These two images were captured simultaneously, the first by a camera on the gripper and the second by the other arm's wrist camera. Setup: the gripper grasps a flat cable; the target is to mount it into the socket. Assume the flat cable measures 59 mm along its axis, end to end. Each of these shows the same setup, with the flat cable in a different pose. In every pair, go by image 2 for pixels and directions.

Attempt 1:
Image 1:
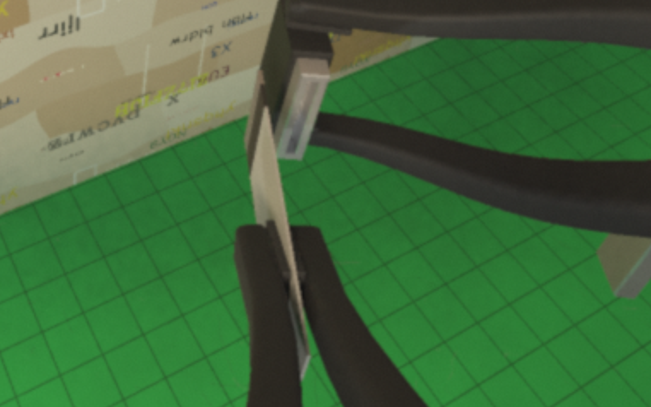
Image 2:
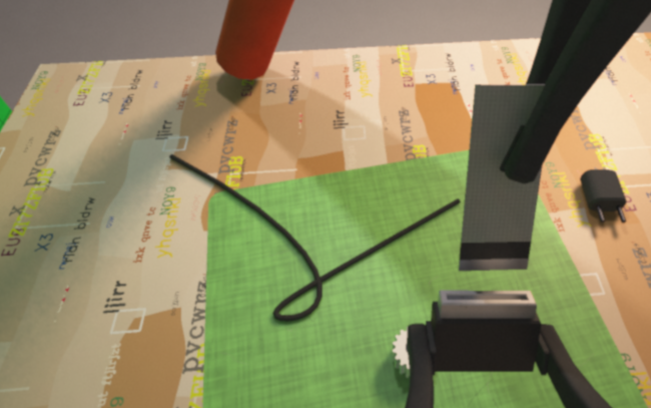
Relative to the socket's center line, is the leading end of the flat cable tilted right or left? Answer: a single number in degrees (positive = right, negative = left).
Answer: 0
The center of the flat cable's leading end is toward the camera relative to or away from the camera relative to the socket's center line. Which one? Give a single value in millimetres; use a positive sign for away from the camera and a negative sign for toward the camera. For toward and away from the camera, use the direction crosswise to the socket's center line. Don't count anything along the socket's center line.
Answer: 12.4
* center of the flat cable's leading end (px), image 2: [492, 269]
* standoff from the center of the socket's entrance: 0.9 mm

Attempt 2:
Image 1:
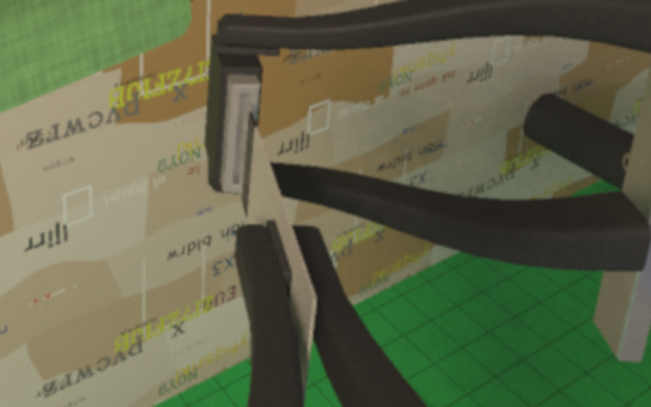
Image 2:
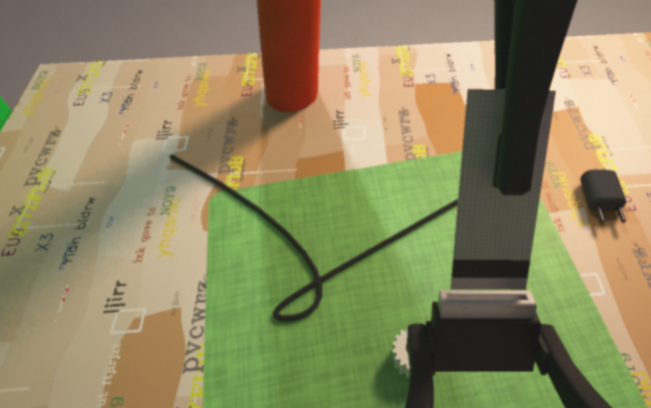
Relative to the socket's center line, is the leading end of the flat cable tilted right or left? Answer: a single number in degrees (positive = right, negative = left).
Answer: 0
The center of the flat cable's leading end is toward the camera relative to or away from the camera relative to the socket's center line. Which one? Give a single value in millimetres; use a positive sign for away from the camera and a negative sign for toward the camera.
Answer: 0.0
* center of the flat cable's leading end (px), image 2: [488, 288]
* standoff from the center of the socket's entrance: 2.7 mm

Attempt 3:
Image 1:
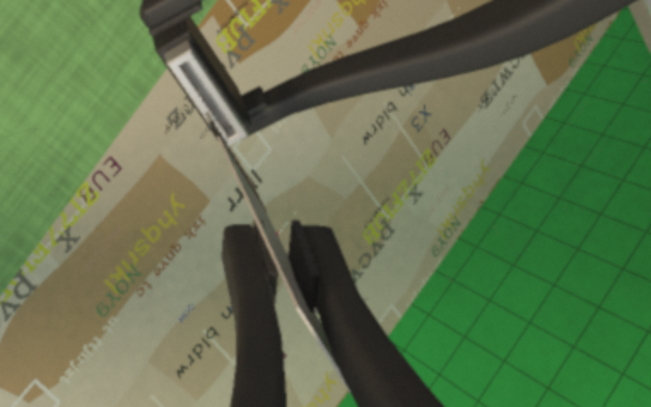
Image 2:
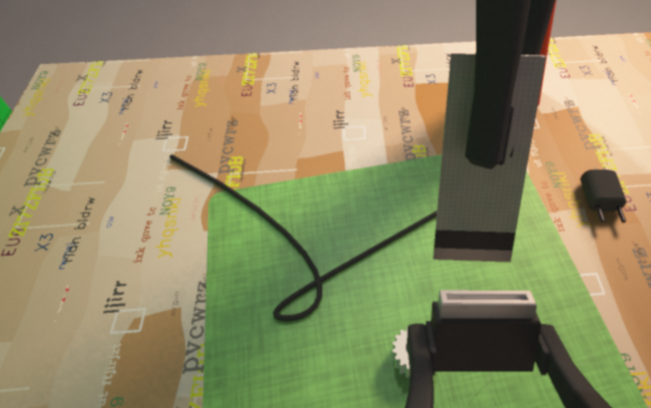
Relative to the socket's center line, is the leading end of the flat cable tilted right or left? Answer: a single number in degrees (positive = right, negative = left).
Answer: -1
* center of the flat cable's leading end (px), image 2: [471, 260]
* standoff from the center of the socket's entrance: 12.2 mm

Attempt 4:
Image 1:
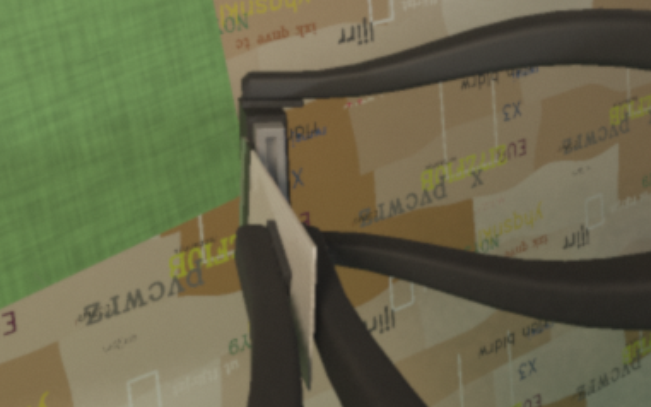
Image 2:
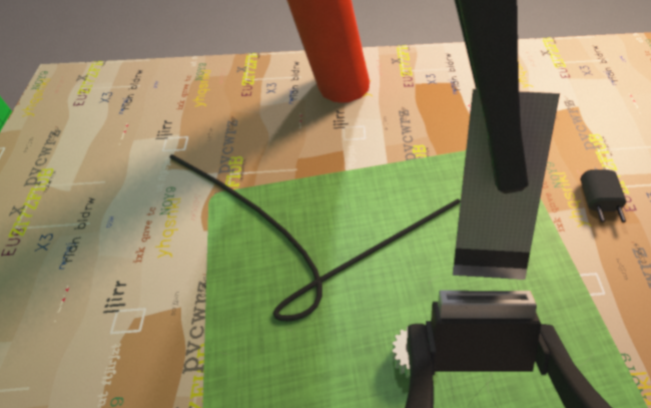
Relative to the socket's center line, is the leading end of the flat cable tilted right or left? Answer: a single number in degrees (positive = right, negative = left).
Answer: -1
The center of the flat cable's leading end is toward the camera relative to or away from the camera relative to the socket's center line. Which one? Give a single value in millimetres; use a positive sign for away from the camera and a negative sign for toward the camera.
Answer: 7.1
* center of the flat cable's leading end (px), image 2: [488, 276]
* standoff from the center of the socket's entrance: 1.7 mm

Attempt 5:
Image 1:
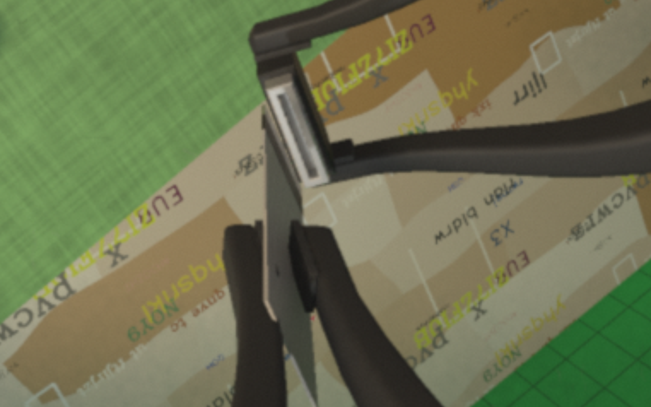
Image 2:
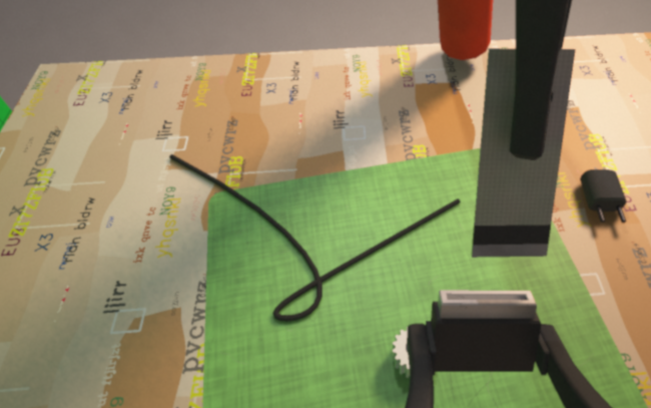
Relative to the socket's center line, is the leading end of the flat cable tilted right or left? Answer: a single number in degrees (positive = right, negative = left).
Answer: 1
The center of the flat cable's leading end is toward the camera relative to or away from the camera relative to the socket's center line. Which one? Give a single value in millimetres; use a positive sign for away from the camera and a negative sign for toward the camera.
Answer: 4.4
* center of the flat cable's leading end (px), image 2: [509, 256]
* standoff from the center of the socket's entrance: 11.9 mm

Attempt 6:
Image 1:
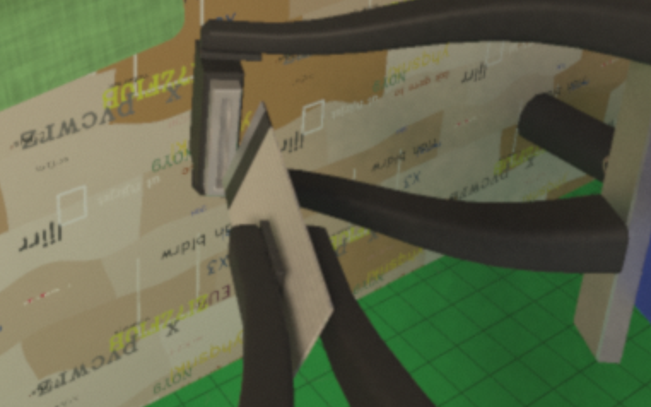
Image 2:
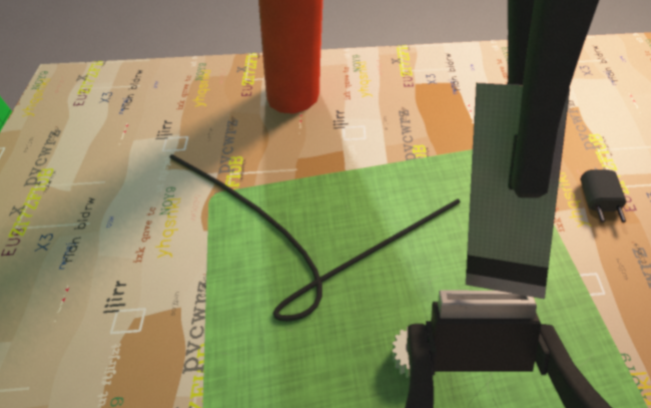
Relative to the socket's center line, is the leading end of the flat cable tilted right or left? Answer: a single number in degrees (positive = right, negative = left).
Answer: 2
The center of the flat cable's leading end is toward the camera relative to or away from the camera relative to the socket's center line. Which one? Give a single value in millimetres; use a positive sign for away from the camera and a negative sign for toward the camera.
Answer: -2.1
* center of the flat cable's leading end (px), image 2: [504, 291]
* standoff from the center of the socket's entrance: 4.6 mm
